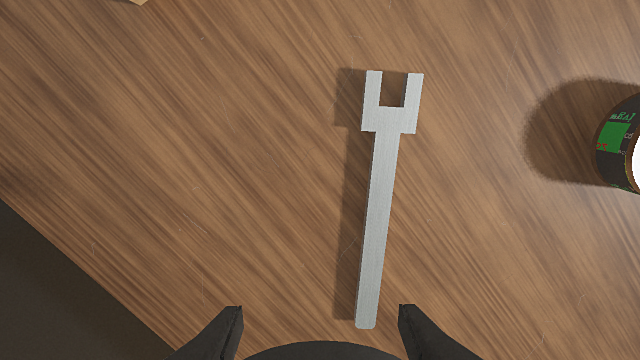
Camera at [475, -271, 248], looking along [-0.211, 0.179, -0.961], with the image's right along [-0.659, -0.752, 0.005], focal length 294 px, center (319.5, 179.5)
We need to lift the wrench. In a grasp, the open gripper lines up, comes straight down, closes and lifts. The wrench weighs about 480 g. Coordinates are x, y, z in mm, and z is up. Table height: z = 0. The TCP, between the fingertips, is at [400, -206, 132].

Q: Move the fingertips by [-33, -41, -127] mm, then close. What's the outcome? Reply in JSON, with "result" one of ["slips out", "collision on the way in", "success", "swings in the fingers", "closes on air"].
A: {"result": "success"}

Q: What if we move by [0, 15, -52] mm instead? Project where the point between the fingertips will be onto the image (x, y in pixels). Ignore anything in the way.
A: [302, 271]

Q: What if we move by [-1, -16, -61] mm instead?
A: [339, 236]

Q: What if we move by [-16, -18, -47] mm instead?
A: [357, 261]

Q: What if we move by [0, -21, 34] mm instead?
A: [366, 352]

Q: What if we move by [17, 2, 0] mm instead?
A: [293, 294]

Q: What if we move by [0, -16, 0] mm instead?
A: [346, 296]

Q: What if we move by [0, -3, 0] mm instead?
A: [325, 312]

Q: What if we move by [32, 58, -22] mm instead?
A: [203, 308]
